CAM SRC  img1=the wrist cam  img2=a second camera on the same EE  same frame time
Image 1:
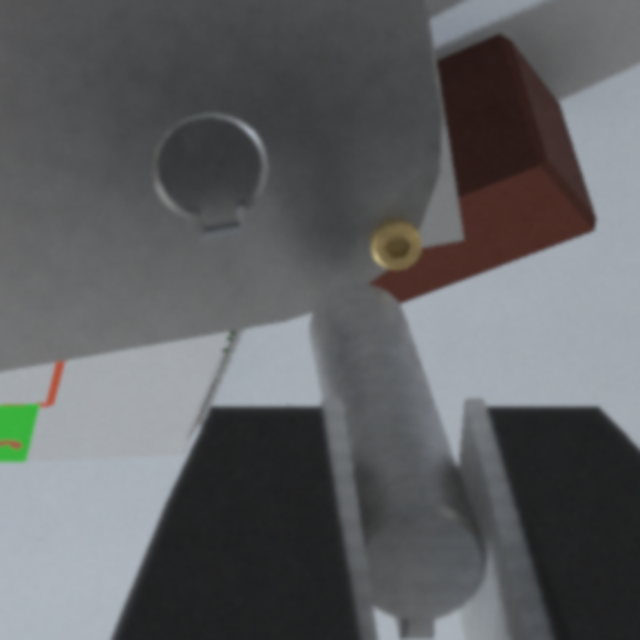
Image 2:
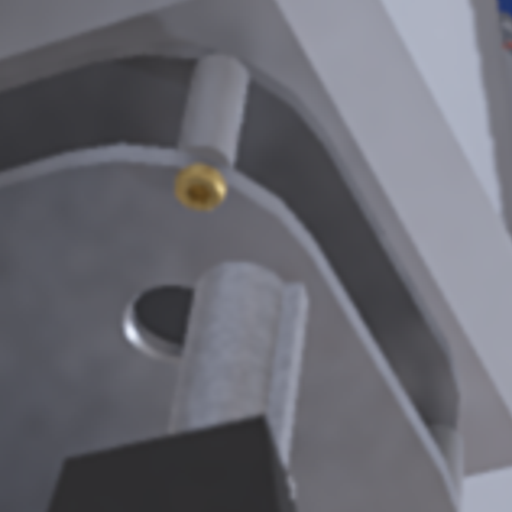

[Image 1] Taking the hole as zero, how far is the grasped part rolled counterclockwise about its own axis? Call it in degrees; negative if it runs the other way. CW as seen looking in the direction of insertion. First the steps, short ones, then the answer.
Across its leading end, its midline runs from (308, 327) to (406, 327)
Matched to the hole, that would run from (309, 336) to (405, 319)
So it's rolled about 11° clockwise
So: -11
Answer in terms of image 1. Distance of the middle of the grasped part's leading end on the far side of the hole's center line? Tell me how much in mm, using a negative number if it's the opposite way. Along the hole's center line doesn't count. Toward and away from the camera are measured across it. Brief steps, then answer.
Image 1: leading end at (357, 327), hole at (209, 169)
Image 2: leading end at (243, 294), hole at (178, 325)
Let g be the gap along the axis, d the offset away from image 1's camera, and s the offset to the right in image 1
s ≈ 9.8 mm
In image 1 it looks 13.4 mm out along the axis: 0.32 g + 0.94 d - 0.11 s = 13.4
In image 2 it looks -3.4 mm out along the axis: 0.73 g - 0.38 d - 0.57 s = -3.4
Solving: g = 9.4 mm, d = 12.2 mm
So: 12.2
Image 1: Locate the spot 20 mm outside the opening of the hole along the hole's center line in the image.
(215, 257)
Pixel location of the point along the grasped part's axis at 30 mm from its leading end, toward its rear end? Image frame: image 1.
(409, 524)
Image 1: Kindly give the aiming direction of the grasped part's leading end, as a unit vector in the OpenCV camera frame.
[0.00, -0.25, 0.97]
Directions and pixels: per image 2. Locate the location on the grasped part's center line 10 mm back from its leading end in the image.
(227, 391)
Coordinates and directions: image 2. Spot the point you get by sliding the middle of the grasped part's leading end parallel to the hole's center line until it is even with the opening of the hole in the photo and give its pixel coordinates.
(255, 214)
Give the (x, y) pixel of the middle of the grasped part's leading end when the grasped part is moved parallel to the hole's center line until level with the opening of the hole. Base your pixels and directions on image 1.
(345, 283)
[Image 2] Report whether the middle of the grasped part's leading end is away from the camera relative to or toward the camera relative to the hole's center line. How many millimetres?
toward, 14.8 mm
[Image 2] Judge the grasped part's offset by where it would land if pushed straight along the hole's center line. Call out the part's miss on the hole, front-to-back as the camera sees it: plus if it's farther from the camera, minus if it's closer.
-14.8 mm
